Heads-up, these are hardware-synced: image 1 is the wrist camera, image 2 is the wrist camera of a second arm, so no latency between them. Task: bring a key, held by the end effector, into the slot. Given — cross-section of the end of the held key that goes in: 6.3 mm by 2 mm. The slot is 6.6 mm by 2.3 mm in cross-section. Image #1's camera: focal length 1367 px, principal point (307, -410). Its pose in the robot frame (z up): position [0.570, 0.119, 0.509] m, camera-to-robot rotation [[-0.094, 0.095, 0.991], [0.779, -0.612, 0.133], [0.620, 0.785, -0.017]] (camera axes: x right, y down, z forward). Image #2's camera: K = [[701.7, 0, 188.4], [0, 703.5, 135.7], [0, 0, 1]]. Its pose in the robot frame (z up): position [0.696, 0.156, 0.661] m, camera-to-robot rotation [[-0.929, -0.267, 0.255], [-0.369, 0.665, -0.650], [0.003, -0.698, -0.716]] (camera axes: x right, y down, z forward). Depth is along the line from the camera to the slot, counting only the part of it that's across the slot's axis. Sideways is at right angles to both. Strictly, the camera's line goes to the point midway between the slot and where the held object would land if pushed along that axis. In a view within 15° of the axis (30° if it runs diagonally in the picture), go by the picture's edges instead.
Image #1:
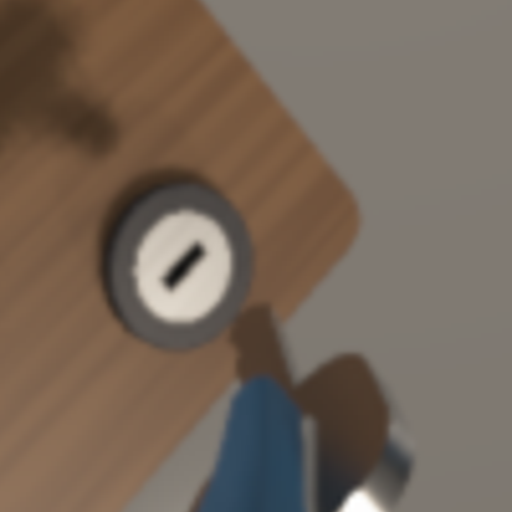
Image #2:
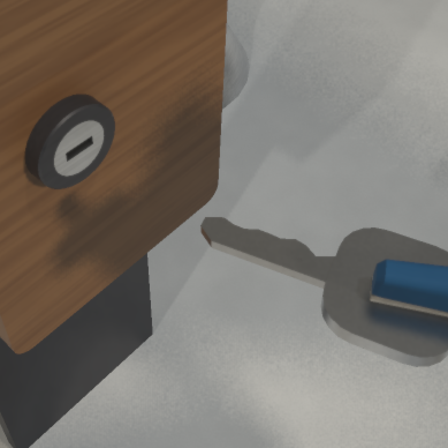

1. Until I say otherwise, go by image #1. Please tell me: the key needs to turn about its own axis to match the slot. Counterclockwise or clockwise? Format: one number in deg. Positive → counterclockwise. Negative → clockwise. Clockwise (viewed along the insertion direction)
-2
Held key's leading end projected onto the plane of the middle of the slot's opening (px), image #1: (165, 286)
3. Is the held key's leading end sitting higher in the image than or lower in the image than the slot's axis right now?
Lower
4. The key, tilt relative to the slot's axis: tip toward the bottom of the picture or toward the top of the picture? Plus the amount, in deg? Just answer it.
Up, 17°
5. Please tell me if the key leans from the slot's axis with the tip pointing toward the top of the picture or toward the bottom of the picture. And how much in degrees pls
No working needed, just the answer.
Up, 17°
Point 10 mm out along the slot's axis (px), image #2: (114, 175)
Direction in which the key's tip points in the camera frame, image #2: [-0.91, -0.28, 0.32]
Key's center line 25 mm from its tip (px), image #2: (343, 274)
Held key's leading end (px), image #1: (247, 320)
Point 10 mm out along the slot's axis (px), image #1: (209, 275)
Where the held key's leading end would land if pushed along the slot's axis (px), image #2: (92, 139)
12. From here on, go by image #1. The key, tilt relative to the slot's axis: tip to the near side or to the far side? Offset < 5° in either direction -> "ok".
Far side
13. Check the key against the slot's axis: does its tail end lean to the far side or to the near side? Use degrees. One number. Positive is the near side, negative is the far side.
+7
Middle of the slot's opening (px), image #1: (183, 266)
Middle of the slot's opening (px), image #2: (79, 148)
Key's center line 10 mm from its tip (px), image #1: (259, 362)
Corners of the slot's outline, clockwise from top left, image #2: (65, 153), (92, 135), (93, 143), (66, 161)
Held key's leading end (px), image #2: (203, 224)
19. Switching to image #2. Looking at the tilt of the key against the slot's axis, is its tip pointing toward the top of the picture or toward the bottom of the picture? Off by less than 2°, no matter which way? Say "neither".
Down
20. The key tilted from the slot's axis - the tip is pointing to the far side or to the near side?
Near side
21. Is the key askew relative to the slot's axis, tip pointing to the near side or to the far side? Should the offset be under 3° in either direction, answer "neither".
Near side
